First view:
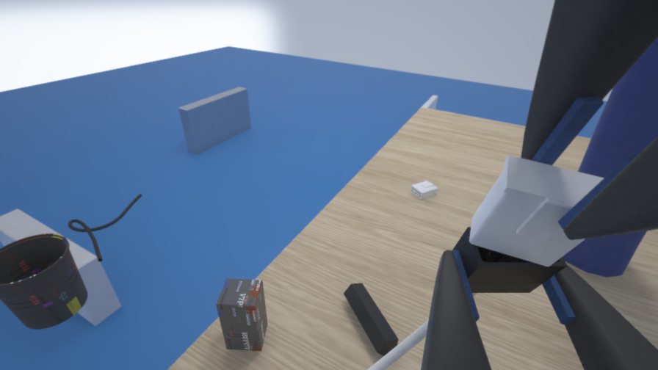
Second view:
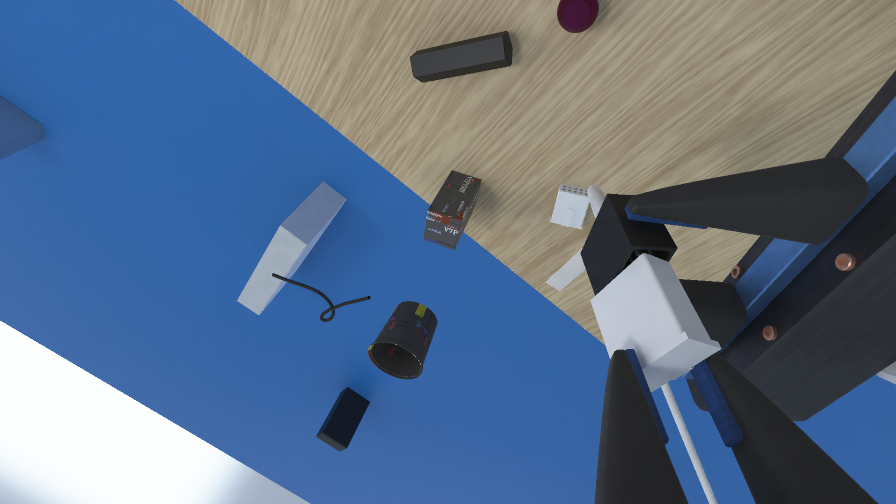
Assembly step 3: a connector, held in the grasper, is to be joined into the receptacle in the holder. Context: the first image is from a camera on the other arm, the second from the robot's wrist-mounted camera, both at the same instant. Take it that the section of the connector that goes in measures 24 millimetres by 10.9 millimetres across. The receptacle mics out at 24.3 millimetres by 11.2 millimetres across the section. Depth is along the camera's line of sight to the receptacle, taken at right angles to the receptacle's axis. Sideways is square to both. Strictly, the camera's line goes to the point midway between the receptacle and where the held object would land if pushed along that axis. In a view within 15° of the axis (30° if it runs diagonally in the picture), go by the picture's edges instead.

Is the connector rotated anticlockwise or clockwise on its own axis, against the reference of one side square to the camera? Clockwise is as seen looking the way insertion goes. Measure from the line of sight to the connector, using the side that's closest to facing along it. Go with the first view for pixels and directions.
anticlockwise
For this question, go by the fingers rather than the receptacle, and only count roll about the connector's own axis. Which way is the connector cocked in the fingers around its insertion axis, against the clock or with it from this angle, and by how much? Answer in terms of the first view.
With the clock, 26°
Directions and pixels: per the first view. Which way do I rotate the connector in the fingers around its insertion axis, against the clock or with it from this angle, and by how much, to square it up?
Against the clock, 26°
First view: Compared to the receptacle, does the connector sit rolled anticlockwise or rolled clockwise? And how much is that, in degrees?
20 degrees clockwise
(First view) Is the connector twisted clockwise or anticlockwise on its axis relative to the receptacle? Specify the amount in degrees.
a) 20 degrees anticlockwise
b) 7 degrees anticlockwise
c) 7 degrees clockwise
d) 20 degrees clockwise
d
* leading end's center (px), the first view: (508, 240)
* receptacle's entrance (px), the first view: (515, 245)
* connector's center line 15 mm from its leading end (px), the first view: (532, 215)
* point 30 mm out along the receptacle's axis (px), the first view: (571, 189)
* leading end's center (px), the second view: (628, 282)
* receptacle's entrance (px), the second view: (635, 278)
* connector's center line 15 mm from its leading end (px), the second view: (645, 322)
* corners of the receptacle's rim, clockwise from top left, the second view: (634, 249), (671, 251), (636, 304), (603, 303)
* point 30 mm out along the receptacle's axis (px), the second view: (674, 366)
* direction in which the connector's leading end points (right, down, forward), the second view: [-0.04, -0.71, 0.70]
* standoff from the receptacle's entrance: 0 mm
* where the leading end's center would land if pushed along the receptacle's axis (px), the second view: (628, 282)
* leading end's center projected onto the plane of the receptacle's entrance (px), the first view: (508, 240)
